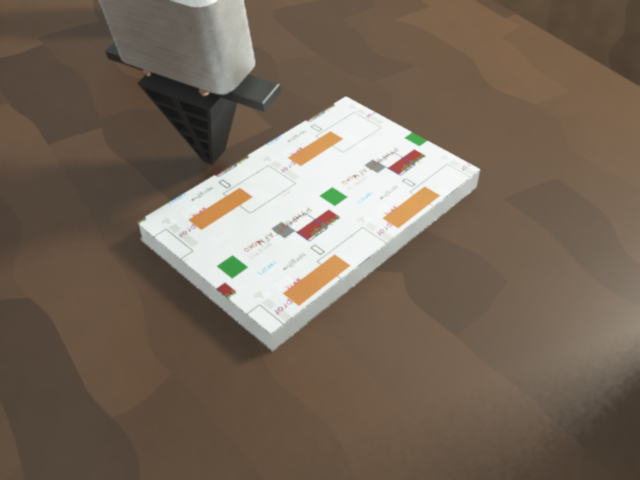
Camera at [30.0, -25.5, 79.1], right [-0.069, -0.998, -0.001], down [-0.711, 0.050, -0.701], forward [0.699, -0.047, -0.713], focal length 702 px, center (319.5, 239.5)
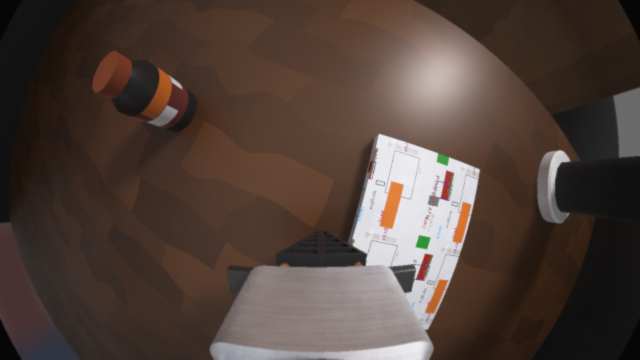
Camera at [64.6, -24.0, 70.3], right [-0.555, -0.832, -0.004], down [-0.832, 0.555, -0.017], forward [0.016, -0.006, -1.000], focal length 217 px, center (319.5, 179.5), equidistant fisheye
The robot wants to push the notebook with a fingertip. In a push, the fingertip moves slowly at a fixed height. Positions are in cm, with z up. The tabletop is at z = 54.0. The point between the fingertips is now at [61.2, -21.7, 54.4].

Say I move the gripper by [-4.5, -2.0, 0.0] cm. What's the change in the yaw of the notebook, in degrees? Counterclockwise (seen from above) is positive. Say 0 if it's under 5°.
18

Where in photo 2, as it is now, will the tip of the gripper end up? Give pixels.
[373, 268]

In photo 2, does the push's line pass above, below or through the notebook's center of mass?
Below it

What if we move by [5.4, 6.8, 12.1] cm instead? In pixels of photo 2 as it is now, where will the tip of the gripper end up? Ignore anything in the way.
[80, 273]

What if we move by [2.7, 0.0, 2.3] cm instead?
[297, 212]

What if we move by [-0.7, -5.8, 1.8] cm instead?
[397, 204]
